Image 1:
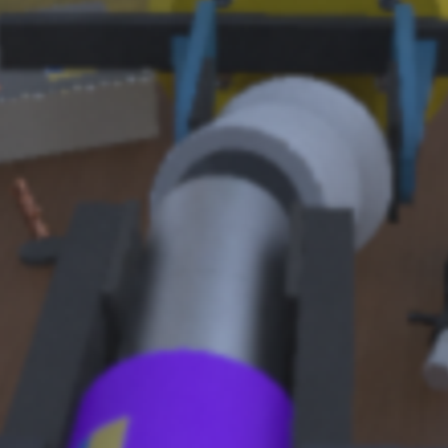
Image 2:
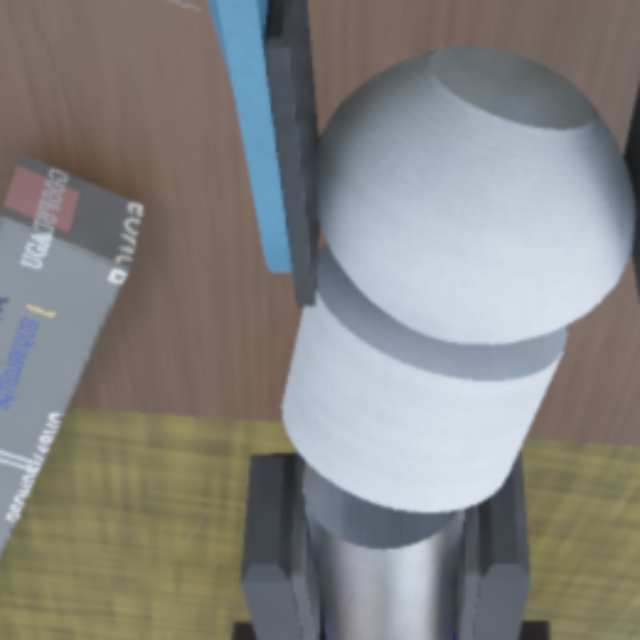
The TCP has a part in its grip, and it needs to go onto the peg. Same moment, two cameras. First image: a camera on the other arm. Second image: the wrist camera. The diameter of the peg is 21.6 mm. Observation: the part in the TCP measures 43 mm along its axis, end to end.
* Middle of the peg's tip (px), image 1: (220, 241)
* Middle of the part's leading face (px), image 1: (237, 217)
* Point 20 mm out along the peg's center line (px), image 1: (230, 180)
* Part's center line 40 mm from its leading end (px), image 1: (310, 164)
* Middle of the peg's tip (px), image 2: (384, 478)
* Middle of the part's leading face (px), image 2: (398, 429)
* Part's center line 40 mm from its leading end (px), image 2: (504, 112)
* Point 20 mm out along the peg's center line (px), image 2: (381, 379)
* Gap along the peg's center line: 9.3 mm
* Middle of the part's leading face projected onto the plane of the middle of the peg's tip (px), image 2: (398, 472)
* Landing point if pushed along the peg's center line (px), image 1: (233, 247)

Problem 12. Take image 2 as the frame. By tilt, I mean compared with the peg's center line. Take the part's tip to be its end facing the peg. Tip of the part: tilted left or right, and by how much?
Left by 15°

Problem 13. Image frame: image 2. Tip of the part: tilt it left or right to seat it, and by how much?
Right by 15°

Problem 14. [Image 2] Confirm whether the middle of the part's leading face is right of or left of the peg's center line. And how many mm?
Right, 1.9 mm

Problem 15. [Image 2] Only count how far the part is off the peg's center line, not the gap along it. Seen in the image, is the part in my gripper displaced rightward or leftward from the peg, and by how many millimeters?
Rightward, 1.9 mm

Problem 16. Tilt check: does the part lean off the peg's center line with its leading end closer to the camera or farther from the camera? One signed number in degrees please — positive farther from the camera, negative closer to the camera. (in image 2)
-14

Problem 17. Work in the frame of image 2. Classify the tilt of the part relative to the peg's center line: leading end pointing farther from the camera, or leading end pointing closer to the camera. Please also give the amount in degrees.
Closer, 14°

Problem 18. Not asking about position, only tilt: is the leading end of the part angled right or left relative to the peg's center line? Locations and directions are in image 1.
Left

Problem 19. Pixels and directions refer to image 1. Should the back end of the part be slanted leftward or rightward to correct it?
It should be slanted leftward.
